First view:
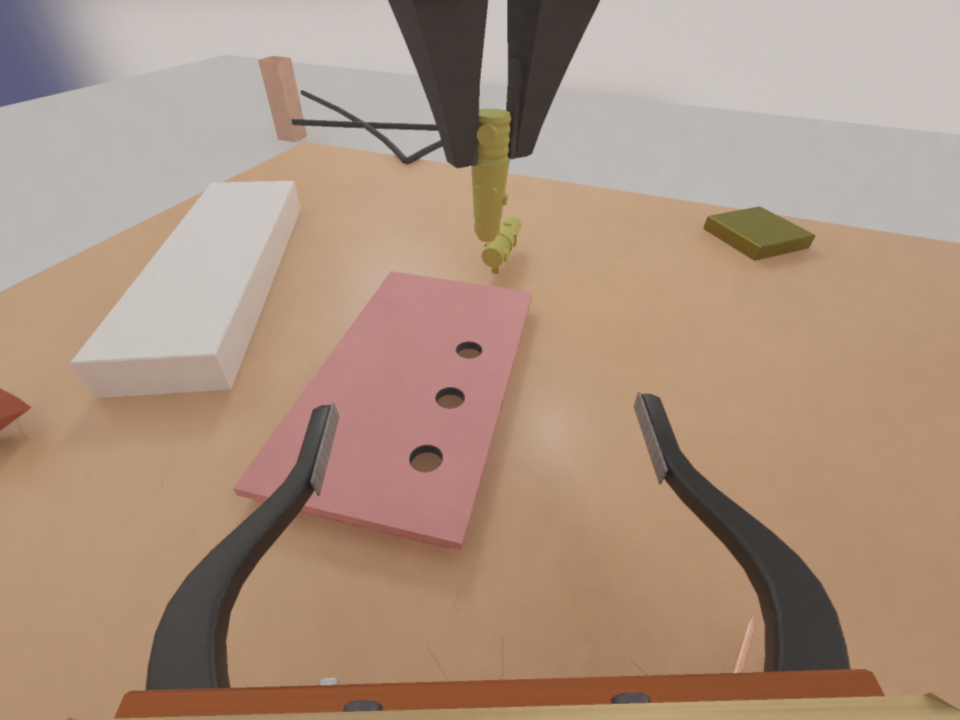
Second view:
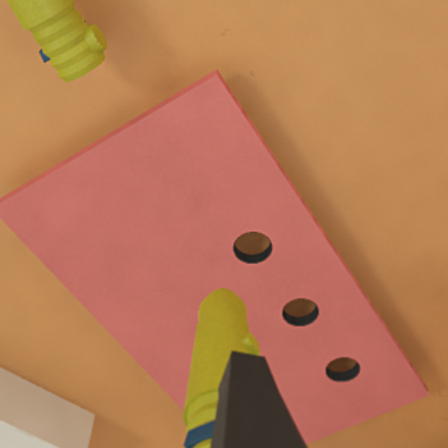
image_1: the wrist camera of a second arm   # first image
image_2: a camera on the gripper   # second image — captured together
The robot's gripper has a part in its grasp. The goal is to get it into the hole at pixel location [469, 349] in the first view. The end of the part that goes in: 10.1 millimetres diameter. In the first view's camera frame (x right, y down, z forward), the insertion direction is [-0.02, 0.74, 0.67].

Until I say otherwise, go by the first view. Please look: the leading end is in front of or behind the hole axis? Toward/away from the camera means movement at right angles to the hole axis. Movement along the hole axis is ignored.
Behind

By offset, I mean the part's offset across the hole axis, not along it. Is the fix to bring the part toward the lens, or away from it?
Toward the lens, 18.3 mm.

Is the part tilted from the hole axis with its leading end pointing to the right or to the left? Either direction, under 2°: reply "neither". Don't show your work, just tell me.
neither
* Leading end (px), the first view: (486, 238)
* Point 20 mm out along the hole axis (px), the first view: (469, 311)
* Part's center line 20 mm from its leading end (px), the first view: (489, 187)
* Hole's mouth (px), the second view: (252, 248)
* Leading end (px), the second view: (222, 300)
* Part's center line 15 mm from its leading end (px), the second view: (222, 351)
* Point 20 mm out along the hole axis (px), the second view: (255, 294)
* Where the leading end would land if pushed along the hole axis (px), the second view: (223, 196)
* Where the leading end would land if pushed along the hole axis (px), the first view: (483, 323)
